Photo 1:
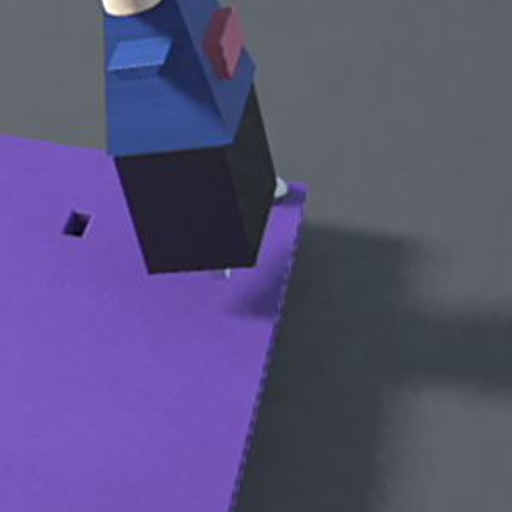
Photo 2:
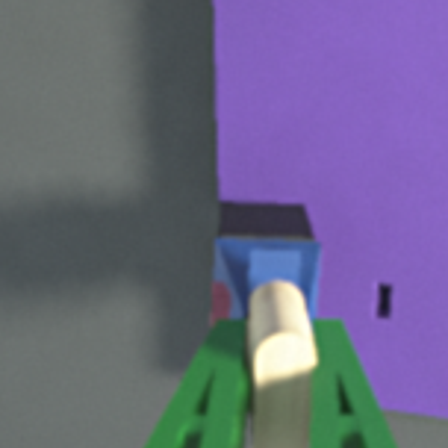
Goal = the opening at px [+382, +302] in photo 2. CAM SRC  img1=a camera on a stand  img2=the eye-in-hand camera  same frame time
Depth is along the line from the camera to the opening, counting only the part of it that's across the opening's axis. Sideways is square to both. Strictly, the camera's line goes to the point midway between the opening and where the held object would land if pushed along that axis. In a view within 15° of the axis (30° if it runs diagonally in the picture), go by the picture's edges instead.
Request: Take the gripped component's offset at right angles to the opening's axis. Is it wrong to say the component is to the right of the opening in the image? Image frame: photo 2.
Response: Yes
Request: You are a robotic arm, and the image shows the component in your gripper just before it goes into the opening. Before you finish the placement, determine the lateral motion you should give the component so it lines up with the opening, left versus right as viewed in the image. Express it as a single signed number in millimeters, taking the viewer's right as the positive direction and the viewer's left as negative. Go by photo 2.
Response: +23.4 mm
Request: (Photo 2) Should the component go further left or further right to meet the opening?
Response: right
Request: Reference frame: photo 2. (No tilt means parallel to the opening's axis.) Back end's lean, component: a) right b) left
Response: a
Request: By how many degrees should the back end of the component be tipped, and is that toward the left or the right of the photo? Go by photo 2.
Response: 14°, toward the left.
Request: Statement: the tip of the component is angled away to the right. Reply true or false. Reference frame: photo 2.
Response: false
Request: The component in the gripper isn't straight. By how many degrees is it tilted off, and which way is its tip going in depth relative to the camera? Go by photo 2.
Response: 14°, tip away from the camera
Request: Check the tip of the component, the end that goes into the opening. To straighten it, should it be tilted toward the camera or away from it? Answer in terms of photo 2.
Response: Toward the camera
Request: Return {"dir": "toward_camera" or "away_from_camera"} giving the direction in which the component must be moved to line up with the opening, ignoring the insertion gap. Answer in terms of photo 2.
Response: {"dir": "away_from_camera"}
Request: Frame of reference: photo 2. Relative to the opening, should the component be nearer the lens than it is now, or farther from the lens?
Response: Farther
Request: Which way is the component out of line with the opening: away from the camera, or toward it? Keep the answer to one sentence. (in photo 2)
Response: It is out of line toward the camera.
